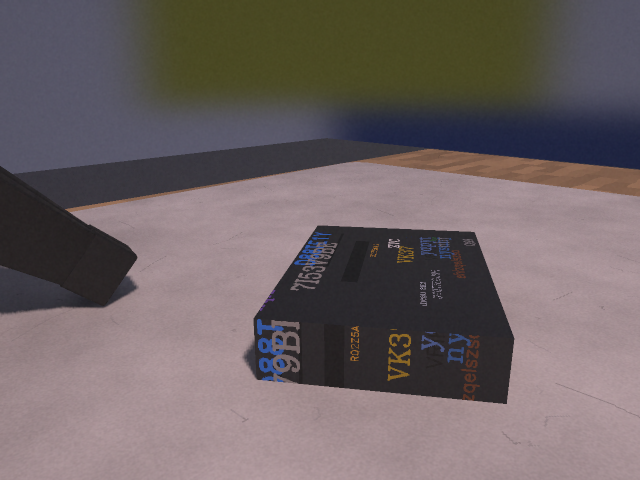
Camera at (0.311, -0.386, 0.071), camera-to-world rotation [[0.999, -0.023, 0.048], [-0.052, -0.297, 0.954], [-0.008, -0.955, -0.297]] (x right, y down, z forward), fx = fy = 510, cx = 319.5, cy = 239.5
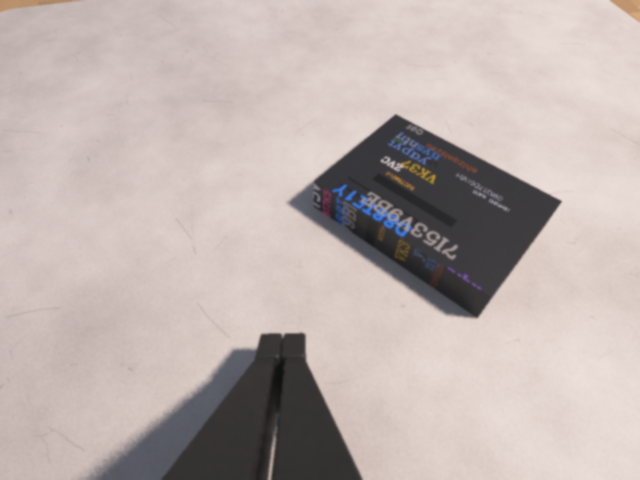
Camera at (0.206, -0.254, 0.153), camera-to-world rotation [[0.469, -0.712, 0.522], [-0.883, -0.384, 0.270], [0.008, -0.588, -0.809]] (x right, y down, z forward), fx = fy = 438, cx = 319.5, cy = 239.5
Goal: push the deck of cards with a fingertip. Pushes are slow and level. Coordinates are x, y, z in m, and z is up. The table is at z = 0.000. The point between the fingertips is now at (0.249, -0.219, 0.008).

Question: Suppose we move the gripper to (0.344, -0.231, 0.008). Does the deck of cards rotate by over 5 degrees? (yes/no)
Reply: yes
